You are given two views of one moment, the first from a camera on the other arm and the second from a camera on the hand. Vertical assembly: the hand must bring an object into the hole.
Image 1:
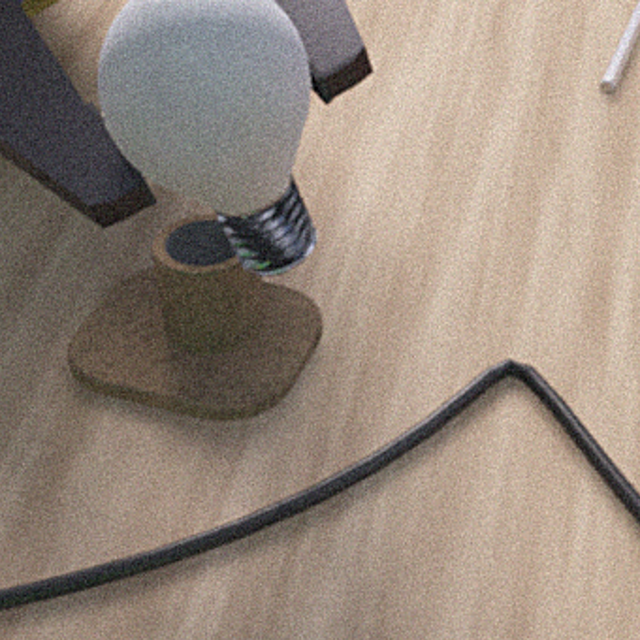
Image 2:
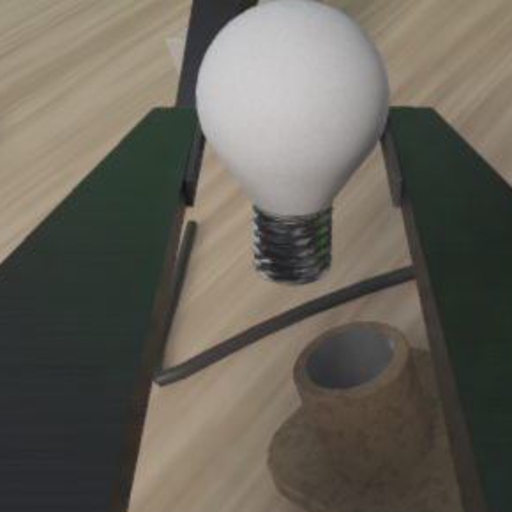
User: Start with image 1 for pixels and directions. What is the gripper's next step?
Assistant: Tilt the object's top 16° to the right and 5° away from the viewer, pivoting on its bottom. Move the object 12.6 mm to the left and 15.9 mm away from the viewer. Then push it straight in.

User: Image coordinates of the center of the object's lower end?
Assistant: (279, 249)

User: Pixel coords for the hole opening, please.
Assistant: (205, 242)

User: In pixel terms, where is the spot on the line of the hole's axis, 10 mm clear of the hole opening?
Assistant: (198, 193)

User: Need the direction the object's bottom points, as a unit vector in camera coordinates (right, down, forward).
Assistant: [0.31, 0.58, 0.75]

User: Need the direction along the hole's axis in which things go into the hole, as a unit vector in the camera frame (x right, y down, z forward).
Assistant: [0.04, 0.69, 0.72]

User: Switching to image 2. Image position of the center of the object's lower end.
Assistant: (292, 265)

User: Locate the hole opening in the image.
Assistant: (349, 357)

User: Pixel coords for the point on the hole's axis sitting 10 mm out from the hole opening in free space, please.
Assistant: (332, 307)

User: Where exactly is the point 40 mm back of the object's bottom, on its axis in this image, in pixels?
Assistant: (293, 49)

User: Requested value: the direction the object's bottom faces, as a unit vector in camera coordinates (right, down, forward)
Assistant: [0.00, 0.90, 0.43]

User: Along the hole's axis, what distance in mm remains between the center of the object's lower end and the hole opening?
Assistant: 7.7 mm

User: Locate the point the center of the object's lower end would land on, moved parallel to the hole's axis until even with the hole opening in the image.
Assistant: (305, 300)

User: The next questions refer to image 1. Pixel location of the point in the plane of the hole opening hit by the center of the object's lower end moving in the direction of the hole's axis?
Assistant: (282, 287)

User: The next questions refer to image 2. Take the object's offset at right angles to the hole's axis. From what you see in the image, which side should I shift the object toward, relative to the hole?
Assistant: The right
